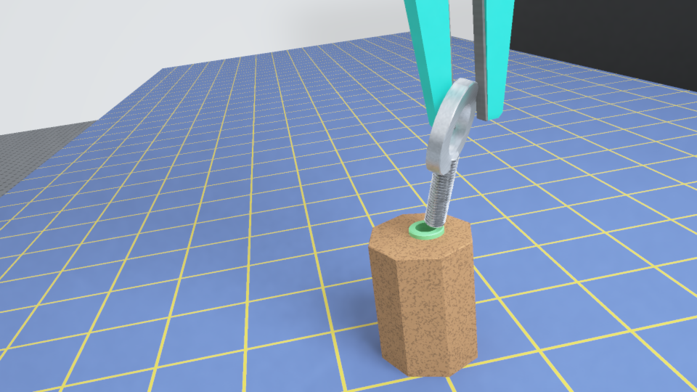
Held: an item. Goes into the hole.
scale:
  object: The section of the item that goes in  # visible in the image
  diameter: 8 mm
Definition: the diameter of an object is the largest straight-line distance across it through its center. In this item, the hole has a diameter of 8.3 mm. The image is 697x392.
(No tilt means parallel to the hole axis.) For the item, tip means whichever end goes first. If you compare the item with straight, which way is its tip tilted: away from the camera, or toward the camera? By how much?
Away from the camera, 19 degrees
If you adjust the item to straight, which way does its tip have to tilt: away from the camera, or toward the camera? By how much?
Toward the camera, 19 degrees
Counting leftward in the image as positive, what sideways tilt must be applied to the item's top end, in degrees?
11°
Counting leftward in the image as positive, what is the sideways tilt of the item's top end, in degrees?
-11°
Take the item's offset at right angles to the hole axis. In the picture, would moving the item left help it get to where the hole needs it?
Yes
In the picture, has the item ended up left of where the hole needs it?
No
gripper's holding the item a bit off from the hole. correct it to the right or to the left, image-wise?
to the left
